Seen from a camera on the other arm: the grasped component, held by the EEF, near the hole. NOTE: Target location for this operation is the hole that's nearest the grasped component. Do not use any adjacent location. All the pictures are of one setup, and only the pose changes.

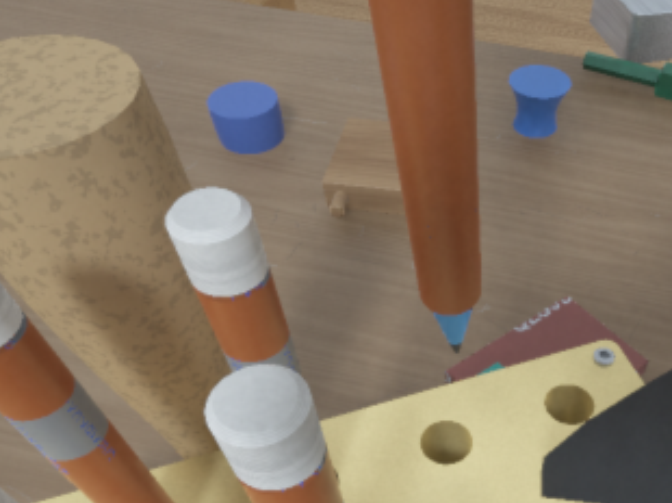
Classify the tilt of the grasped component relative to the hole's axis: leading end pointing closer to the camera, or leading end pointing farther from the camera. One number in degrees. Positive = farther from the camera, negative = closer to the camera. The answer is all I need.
9
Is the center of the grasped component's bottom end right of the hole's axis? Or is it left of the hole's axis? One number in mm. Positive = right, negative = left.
2
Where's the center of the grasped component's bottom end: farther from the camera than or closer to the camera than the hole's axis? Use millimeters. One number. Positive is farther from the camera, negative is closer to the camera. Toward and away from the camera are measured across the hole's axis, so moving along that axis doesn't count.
4
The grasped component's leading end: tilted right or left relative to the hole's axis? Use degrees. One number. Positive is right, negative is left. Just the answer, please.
4
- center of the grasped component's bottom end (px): (456, 351)
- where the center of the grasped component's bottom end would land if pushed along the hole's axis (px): (455, 428)

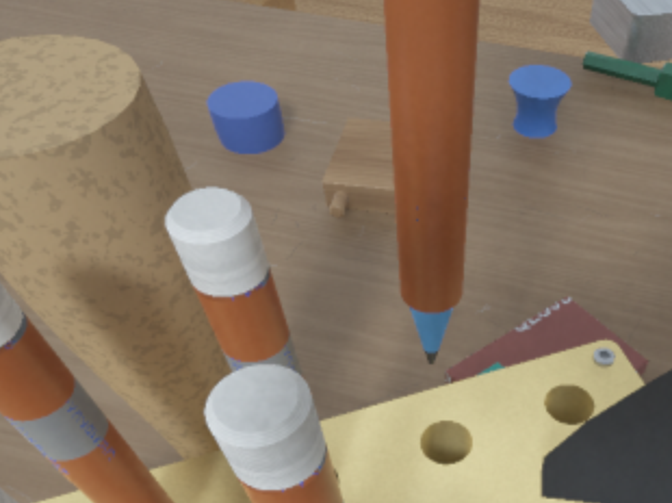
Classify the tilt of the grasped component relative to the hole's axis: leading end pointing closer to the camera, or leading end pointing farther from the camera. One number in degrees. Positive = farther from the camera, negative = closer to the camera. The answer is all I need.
2
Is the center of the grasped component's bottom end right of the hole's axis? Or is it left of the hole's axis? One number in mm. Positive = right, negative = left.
-3
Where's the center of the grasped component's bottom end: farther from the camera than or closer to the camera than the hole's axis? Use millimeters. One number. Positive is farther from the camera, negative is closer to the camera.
1
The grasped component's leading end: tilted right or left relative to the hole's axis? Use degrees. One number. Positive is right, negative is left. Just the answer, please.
-2
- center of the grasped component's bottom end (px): (431, 362)
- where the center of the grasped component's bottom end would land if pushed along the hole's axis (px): (434, 437)

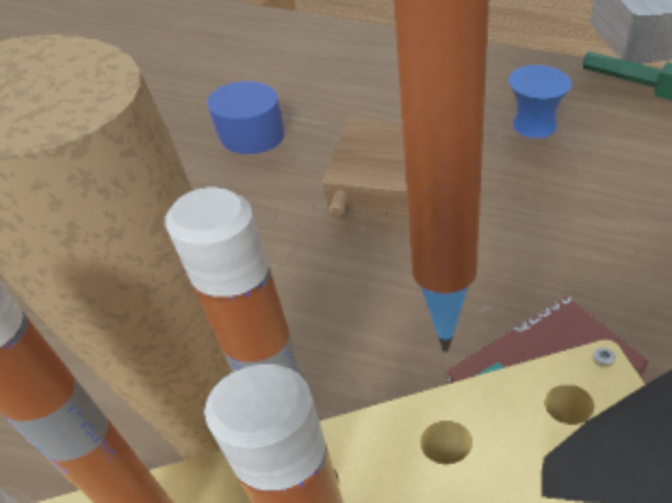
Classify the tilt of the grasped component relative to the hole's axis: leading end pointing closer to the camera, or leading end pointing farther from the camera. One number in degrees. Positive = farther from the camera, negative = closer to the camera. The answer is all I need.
0
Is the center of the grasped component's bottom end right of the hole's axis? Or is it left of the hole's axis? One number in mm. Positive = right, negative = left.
0
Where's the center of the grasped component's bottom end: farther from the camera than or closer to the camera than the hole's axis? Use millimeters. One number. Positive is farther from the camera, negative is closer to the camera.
0
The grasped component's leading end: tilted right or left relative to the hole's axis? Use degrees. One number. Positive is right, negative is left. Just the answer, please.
0
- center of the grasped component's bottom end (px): (445, 350)
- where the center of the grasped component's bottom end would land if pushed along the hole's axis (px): (446, 442)

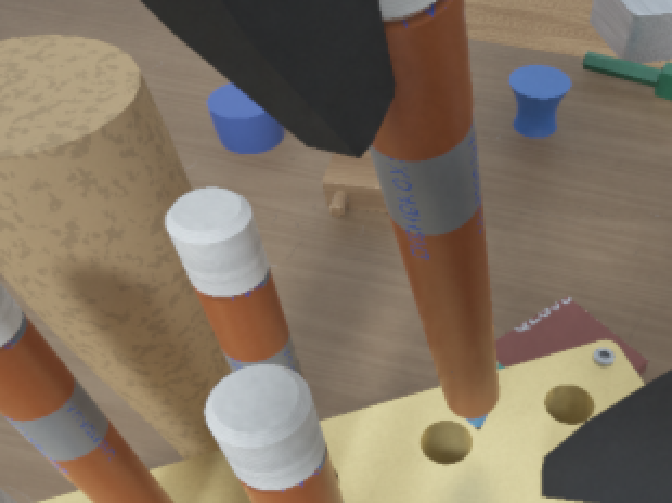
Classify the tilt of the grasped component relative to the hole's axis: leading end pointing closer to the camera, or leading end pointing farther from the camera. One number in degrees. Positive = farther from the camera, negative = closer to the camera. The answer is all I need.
14
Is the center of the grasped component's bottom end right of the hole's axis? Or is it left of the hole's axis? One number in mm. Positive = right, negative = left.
7
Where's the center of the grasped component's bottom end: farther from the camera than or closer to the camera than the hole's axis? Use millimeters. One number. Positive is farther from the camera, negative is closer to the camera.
-1
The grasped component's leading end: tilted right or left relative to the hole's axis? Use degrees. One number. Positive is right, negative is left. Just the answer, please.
6
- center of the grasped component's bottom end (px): (478, 428)
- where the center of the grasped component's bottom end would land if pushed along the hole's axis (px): (477, 445)

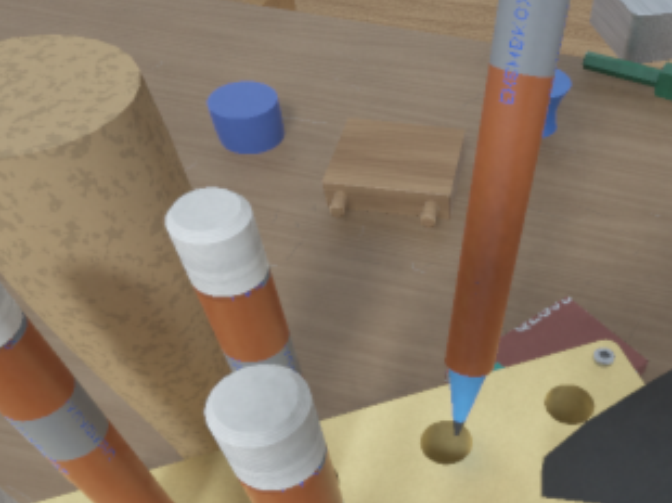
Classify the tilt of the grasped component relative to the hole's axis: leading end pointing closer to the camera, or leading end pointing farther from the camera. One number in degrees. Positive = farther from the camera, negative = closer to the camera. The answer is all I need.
-18
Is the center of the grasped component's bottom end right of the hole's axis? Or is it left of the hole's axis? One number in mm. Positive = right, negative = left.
2
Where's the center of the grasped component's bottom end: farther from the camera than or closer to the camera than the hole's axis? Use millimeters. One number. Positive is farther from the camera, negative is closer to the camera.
2
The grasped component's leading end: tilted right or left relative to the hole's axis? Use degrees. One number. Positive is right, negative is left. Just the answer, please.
-8
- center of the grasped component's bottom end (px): (456, 434)
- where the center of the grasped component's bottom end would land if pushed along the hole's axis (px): (456, 435)

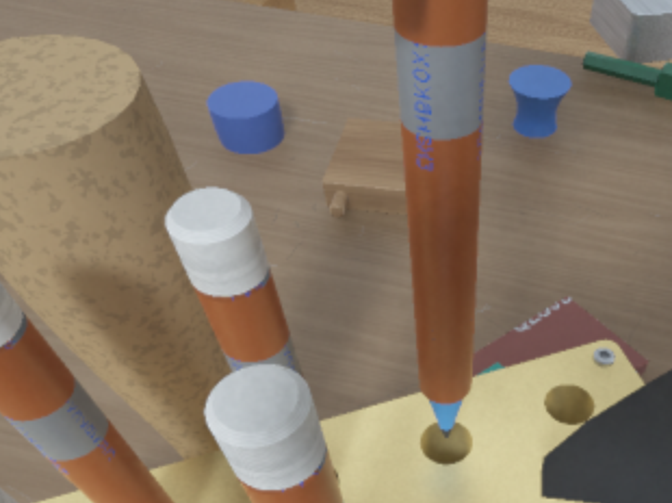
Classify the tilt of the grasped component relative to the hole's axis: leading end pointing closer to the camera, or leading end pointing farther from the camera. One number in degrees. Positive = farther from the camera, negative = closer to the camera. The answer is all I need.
0
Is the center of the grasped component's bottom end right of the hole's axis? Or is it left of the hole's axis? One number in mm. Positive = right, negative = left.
0
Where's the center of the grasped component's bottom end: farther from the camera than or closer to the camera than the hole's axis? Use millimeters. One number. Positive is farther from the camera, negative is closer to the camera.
0
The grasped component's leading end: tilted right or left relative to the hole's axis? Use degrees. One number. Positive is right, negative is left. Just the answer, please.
0
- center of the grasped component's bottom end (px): (446, 436)
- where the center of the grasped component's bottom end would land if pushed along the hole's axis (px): (446, 442)

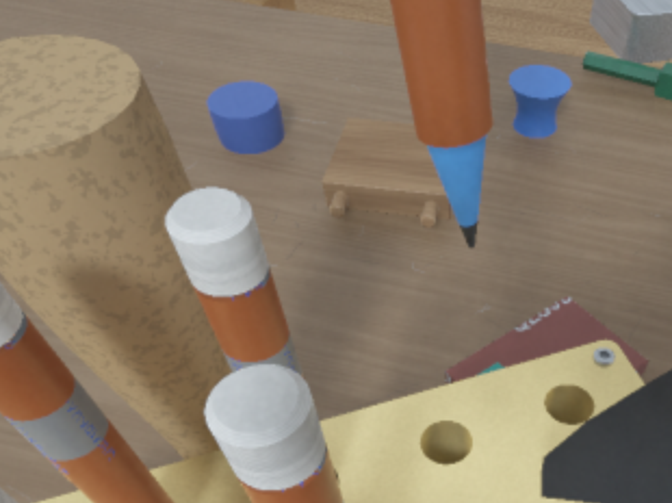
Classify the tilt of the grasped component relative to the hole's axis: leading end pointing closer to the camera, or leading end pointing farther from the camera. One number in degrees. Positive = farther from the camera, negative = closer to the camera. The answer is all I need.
-3
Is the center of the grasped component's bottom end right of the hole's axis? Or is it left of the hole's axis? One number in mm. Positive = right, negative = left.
4
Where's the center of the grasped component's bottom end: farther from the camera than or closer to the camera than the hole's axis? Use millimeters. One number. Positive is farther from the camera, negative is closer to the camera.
3
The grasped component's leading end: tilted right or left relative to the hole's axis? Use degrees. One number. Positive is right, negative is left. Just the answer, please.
9
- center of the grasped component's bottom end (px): (471, 246)
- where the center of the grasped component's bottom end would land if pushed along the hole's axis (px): (465, 432)

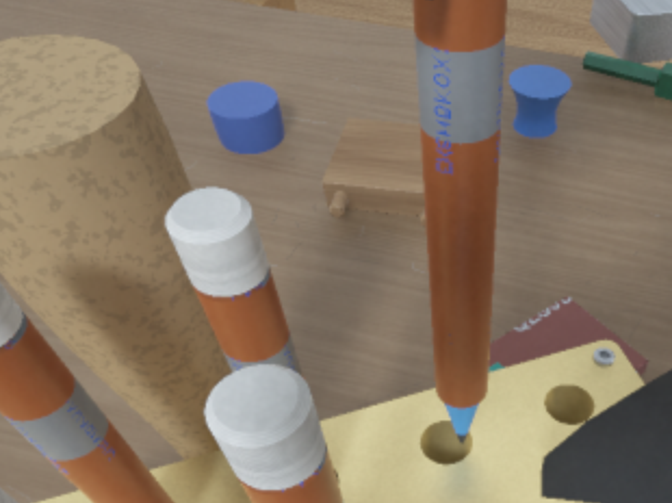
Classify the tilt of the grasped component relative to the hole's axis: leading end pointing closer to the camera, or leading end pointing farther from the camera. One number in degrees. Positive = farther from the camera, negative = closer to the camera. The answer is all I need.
-1
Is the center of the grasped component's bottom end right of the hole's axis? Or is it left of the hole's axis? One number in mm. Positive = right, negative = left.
3
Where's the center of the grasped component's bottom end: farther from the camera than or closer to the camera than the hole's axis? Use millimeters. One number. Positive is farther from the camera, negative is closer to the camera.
-1
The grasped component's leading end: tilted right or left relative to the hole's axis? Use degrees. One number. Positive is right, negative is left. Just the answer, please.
1
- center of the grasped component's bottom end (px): (462, 441)
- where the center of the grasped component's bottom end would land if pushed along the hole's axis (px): (461, 444)
